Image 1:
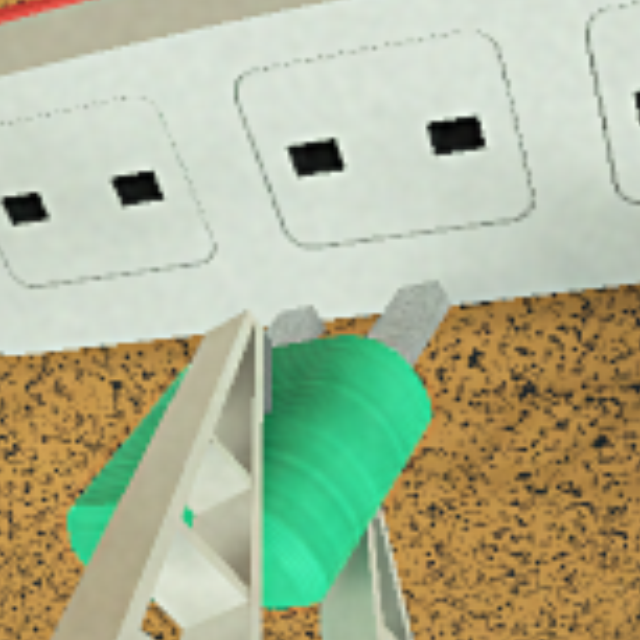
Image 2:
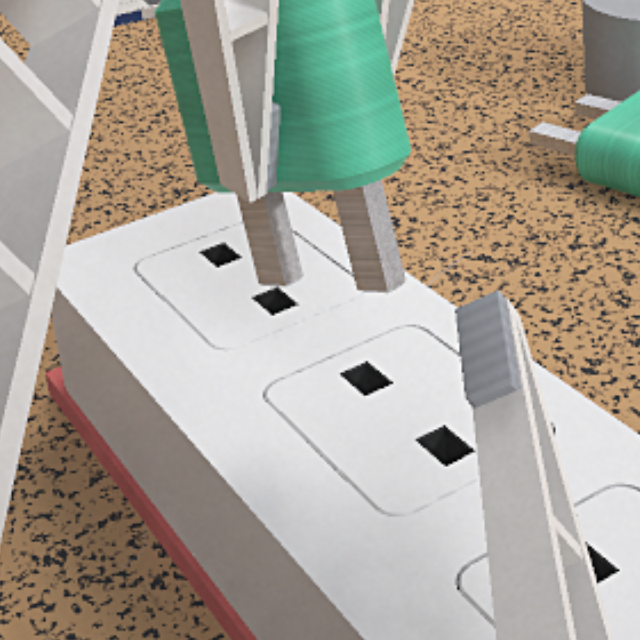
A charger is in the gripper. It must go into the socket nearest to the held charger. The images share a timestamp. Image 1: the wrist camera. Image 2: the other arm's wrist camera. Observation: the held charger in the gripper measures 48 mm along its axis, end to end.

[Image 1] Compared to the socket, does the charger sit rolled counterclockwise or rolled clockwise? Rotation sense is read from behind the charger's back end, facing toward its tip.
Counterclockwise

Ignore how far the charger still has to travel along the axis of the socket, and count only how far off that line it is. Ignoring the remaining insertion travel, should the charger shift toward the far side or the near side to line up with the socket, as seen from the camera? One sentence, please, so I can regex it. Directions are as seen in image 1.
It should shift toward the near side.

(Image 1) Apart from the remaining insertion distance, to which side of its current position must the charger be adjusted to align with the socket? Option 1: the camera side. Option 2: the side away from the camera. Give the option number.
1

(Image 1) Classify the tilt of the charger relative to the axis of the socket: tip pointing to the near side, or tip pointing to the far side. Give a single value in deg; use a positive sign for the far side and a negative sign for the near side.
-8

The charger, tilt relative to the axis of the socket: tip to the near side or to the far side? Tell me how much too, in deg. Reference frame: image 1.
Near side, 8°

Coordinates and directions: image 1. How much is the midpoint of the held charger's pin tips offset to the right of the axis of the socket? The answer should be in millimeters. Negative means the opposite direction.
+3

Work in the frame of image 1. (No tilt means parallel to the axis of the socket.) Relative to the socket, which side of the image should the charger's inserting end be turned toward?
Left

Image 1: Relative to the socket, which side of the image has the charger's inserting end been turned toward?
Right
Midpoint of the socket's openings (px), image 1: [385, 146]
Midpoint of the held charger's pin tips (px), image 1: [363, 306]
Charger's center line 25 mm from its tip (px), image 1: [275, 430]
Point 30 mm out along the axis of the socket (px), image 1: [351, 263]
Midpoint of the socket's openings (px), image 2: [403, 410]
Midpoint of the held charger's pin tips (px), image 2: [330, 285]
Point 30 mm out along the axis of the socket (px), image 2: [389, 244]
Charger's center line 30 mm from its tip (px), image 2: [282, 94]
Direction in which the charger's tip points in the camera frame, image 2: [0.24, 0.97, 0.07]
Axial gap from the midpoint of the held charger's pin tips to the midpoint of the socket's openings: 26 mm
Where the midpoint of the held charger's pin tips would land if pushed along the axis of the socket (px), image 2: [345, 429]
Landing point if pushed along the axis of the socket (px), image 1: [390, 203]

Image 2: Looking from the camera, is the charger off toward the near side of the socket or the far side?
Near side
